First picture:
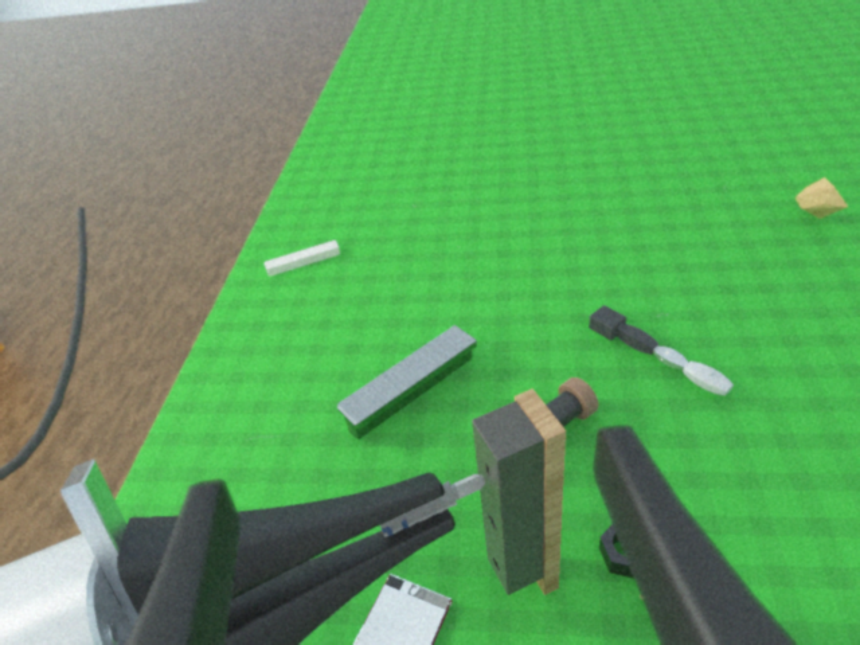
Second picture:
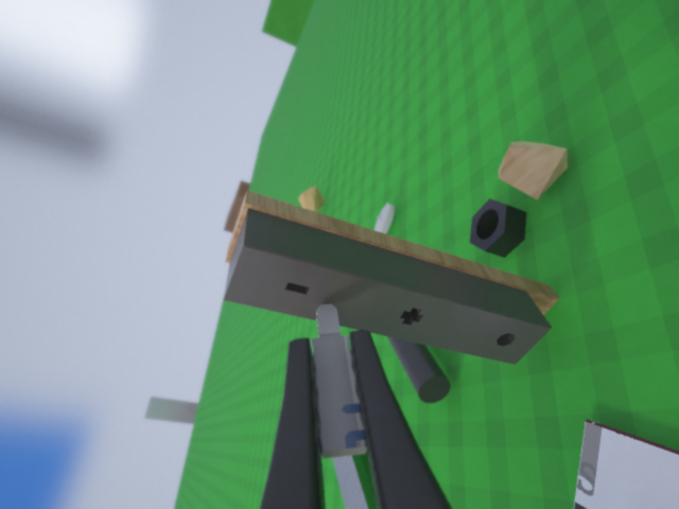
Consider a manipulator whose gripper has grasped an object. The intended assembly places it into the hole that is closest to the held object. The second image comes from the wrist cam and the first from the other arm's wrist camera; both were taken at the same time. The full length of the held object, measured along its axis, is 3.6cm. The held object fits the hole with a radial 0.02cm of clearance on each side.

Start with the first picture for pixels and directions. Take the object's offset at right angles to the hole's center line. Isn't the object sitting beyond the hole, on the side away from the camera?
Yes
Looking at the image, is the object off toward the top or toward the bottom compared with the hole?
It's off toward the bottom of the image.
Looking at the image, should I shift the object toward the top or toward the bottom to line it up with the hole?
Shift it toward the top of the image.
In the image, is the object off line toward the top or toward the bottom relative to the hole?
Toward the bottom
